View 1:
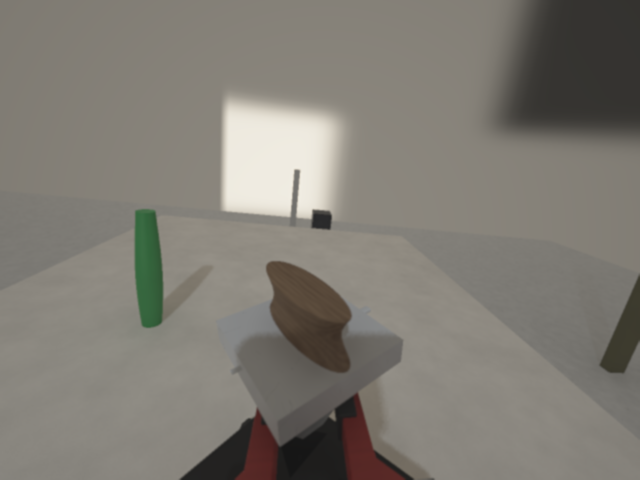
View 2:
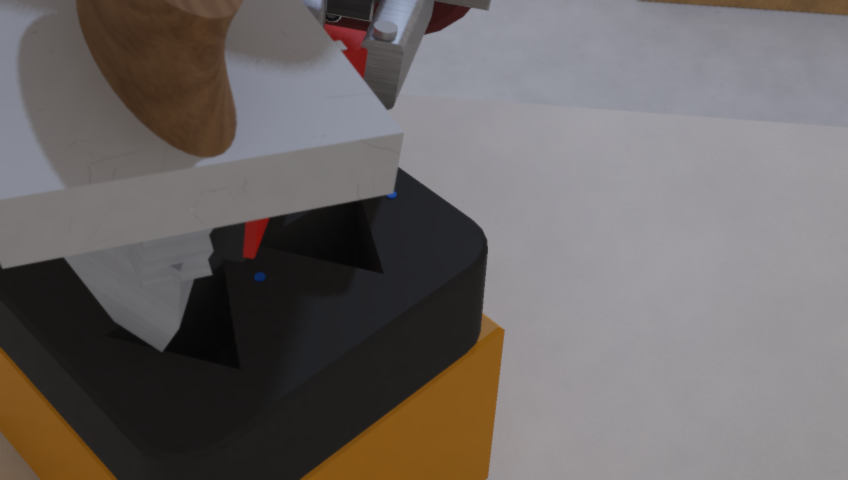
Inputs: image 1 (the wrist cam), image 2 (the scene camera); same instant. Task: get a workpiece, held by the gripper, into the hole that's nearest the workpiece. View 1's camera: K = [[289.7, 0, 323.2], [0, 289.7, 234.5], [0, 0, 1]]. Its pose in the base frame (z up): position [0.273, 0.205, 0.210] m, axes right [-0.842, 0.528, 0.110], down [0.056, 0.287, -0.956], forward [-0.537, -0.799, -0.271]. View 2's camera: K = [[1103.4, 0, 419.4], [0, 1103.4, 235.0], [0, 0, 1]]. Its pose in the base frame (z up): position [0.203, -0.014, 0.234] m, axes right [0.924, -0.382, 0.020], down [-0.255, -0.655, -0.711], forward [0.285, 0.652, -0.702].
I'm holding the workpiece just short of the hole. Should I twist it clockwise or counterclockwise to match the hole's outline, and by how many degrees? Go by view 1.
Counterclockwise, 17 degrees.
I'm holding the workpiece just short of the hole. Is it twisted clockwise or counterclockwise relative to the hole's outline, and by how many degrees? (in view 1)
Clockwise, 17 degrees.
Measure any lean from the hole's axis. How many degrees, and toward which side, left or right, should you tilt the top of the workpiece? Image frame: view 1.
7 degrees, right
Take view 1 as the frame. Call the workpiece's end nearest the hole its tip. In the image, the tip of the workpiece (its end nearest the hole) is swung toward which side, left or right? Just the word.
right
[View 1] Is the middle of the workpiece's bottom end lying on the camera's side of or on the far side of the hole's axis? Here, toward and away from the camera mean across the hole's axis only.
far side
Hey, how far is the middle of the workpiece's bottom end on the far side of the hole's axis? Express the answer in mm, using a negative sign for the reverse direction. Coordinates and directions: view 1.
+5.8
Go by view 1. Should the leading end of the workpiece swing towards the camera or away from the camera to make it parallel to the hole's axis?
towards
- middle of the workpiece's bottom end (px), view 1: (309, 426)
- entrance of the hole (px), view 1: (297, 443)
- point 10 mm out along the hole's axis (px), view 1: (299, 426)
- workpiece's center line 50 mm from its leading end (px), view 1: (305, 341)
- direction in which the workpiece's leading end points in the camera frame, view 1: [0.01, 0.93, 0.37]
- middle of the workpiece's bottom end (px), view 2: (150, 326)
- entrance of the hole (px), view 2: (189, 321)
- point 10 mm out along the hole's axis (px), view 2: (182, 283)
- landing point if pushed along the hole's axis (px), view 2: (154, 341)
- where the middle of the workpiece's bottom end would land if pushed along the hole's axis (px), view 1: (308, 432)
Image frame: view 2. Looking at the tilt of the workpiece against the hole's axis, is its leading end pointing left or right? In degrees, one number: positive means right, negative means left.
-9
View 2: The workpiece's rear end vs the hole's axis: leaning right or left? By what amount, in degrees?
right, 9°
